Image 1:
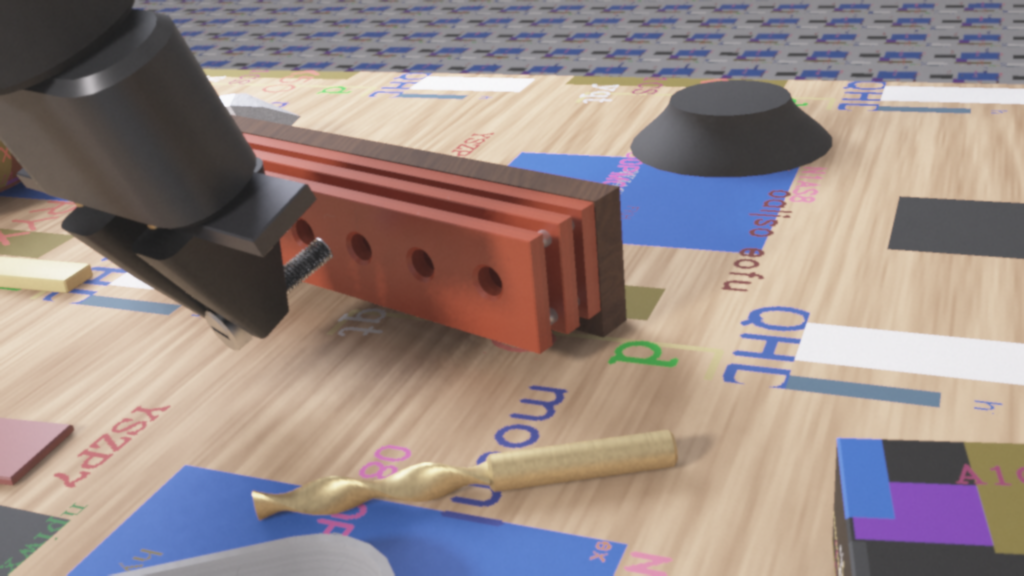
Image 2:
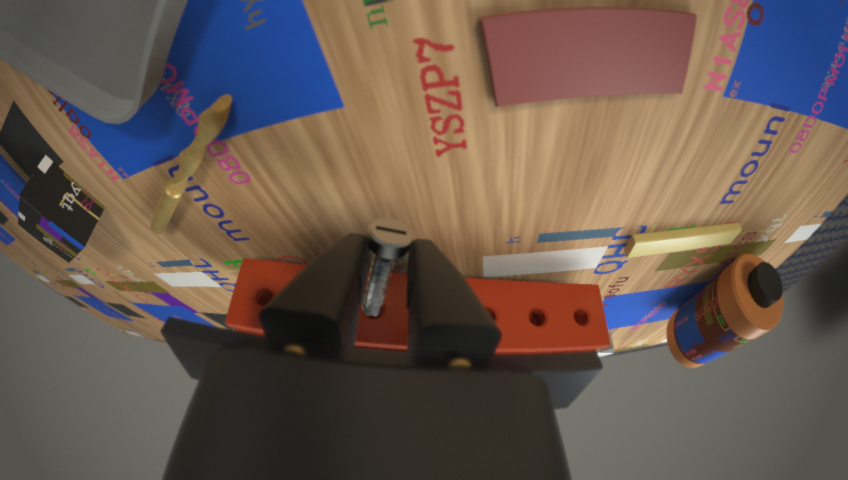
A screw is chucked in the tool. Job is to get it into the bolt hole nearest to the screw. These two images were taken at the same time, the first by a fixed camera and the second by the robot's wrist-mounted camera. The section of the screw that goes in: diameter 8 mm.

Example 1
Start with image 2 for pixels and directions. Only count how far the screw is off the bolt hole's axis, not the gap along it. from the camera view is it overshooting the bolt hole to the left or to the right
to the left

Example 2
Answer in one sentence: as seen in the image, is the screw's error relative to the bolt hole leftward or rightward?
Its error is leftward.

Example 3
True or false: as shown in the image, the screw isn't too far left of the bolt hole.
False

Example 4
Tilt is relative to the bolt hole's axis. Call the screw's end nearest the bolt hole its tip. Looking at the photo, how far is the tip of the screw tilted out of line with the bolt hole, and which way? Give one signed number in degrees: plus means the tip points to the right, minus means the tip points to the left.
-11.5°

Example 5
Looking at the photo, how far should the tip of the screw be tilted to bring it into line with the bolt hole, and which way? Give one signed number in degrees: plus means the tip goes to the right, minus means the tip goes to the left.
11.5°

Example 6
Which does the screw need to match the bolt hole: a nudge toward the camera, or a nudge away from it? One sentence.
It needs a nudge away from the camera.

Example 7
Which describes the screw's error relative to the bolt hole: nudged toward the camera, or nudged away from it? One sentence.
It's nudged toward the camera.

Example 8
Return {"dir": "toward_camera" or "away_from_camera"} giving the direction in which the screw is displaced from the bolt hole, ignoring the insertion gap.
{"dir": "toward_camera"}

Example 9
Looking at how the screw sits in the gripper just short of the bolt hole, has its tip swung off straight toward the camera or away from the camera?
Its tip has swung 16.7° toward the camera.

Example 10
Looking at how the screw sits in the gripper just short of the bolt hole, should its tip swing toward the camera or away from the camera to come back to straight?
Its tip should swing 16.7° away from the camera.
